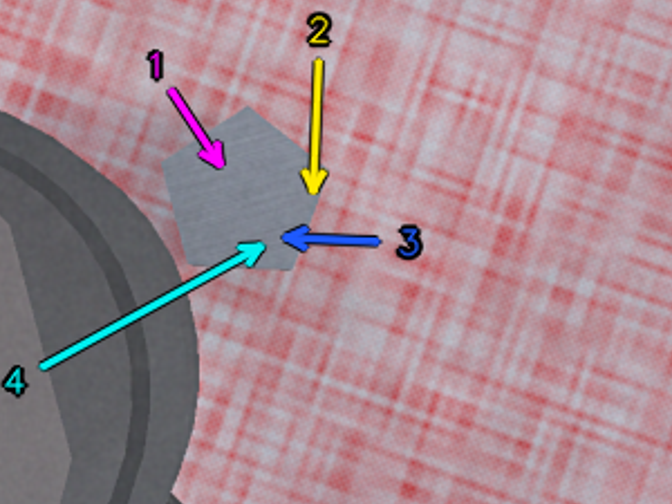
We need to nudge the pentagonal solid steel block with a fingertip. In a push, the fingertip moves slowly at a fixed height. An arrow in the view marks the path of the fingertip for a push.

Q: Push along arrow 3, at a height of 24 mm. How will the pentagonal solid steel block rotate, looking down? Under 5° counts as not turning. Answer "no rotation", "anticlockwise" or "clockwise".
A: clockwise
